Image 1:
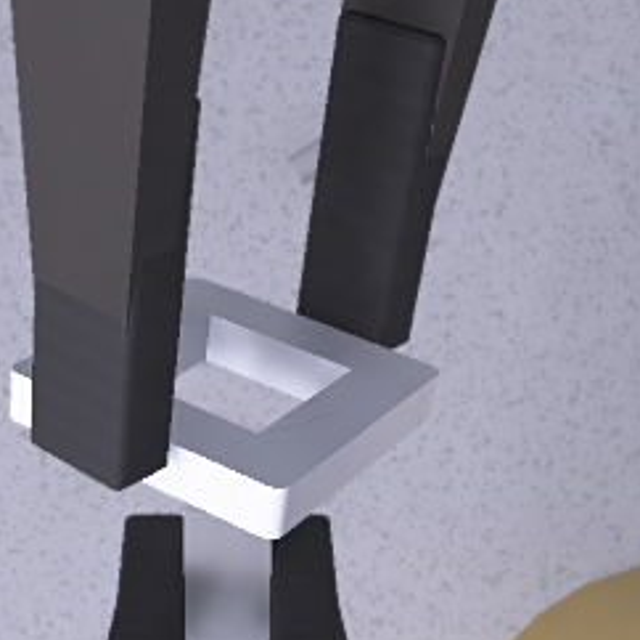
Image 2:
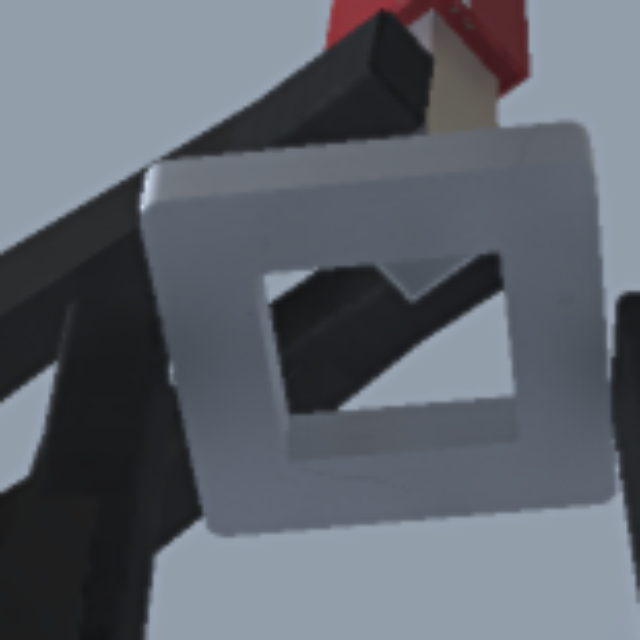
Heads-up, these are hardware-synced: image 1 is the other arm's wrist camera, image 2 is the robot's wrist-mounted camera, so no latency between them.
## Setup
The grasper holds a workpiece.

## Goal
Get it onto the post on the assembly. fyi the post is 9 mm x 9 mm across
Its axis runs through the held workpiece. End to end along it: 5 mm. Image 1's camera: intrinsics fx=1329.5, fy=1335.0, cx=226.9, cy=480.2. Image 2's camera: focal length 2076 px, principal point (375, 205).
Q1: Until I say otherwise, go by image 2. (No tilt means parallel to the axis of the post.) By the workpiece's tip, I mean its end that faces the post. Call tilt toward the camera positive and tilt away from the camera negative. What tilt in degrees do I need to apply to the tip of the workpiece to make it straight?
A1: -6°

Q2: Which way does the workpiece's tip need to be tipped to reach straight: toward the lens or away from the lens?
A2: Away from the lens, by 6°.

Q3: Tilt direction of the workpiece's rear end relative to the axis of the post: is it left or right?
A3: right

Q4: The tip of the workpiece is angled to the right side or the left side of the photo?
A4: It is angled to the left side.

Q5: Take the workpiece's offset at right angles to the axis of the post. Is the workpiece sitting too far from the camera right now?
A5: Yes

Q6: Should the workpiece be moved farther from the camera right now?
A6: No

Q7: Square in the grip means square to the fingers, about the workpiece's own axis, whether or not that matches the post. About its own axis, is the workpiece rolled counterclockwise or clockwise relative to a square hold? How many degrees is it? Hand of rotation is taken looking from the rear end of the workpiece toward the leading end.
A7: counterclockwise, 6°

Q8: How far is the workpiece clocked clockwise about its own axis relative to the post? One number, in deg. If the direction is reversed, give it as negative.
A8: 34

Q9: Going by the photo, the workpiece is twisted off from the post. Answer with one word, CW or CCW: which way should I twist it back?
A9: CCW

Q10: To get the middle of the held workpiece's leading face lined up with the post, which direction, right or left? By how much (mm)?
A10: right, 1.8 mm

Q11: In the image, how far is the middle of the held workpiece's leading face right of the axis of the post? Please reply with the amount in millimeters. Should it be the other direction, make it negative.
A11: -1.8
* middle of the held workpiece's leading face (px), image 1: (226, 417)
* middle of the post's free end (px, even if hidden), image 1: (227, 484)
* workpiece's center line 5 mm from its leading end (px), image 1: (232, 372)
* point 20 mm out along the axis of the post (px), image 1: (227, 305)
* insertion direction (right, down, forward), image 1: [0.00, 0.86, 0.51]
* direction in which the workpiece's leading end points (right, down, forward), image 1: [-0.10, 0.84, 0.53]
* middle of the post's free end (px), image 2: (418, 236)
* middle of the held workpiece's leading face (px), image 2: (388, 315)
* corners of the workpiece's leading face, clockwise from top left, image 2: (142, 160), (588, 116), (611, 456), (213, 491)
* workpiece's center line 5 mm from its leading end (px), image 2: (389, 357)
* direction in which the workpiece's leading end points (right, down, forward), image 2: [0.00, -0.56, 0.83]
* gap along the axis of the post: 9.2 mm
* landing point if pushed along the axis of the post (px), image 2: (393, 253)
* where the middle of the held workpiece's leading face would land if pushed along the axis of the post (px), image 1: (226, 496)

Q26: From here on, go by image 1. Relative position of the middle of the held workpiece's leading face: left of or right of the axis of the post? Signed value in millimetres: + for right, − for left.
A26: -0.1
